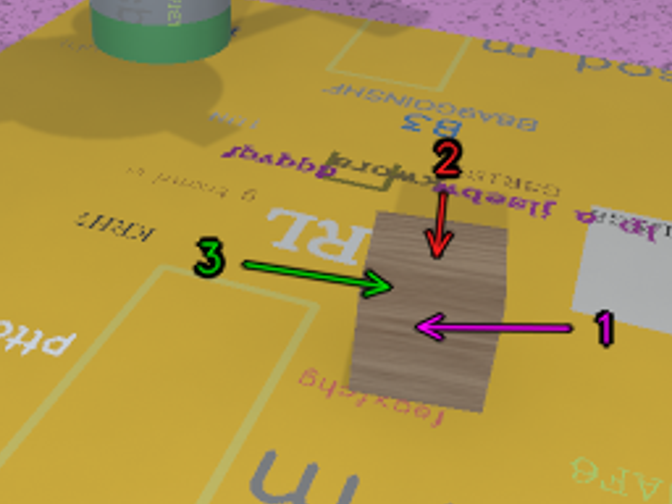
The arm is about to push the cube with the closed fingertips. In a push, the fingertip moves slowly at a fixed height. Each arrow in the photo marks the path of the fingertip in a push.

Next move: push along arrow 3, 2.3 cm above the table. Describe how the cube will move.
It slides, and turns counterclockwise by about 15° (seen from above).
